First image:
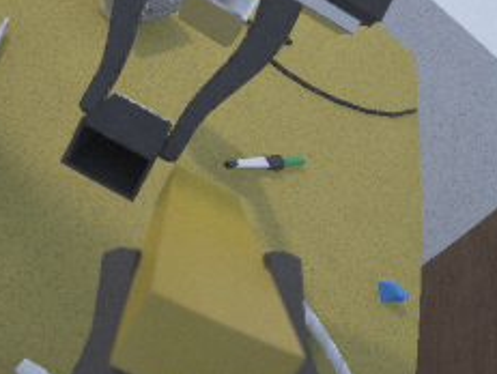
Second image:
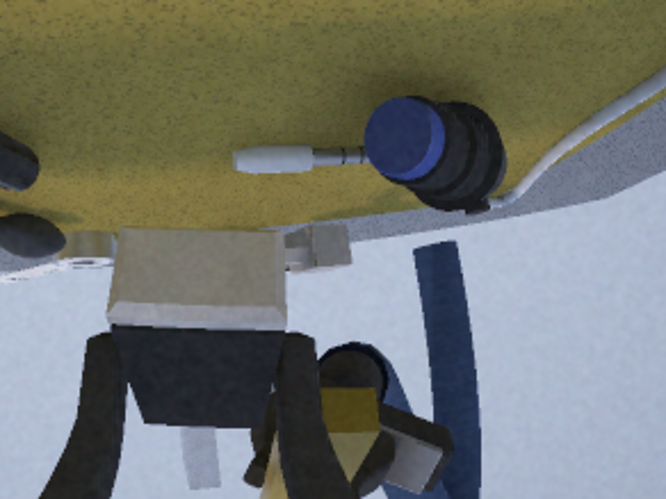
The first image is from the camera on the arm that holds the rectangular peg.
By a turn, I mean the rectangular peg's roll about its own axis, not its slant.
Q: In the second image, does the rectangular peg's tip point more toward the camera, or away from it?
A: toward
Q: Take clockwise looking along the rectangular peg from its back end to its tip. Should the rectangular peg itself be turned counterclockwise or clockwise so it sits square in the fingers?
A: counterclockwise
